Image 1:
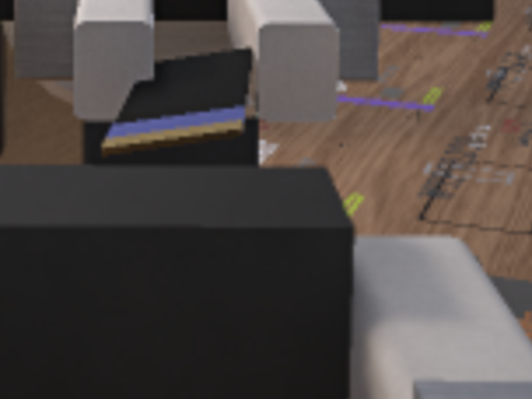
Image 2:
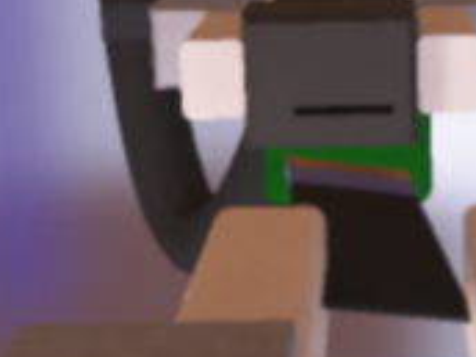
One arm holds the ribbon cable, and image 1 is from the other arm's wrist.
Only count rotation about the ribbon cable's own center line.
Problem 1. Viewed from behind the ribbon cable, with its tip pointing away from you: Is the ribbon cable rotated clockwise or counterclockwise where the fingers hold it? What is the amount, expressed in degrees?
Clockwise, 11°
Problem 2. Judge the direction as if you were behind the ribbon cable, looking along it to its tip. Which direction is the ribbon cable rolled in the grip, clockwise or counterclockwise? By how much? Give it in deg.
Clockwise, 11°
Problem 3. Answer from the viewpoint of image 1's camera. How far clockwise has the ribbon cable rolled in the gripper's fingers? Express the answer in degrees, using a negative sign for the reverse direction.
-11
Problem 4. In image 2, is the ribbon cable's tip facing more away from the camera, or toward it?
Away
